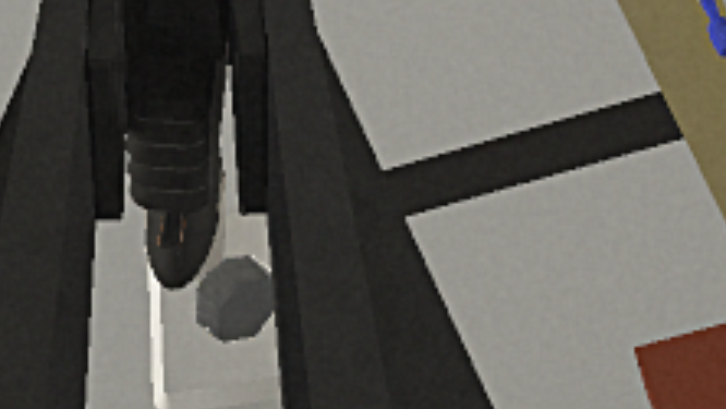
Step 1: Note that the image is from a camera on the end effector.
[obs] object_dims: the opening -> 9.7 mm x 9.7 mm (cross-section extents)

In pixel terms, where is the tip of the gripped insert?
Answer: (186, 247)
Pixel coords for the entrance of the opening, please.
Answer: (235, 297)
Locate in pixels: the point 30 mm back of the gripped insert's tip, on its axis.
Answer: (180, 79)
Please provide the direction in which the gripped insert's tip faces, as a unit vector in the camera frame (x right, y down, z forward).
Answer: [-0.03, 0.74, 0.68]
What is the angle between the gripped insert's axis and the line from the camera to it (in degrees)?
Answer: 32°
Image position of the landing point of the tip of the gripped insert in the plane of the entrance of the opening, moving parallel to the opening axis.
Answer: (220, 282)
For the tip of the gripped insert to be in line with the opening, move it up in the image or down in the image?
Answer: Down
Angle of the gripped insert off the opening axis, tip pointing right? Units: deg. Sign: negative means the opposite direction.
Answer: -16
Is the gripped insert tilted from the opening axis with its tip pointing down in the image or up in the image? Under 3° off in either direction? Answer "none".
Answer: Down
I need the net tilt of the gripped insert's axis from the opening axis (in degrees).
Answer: 21°
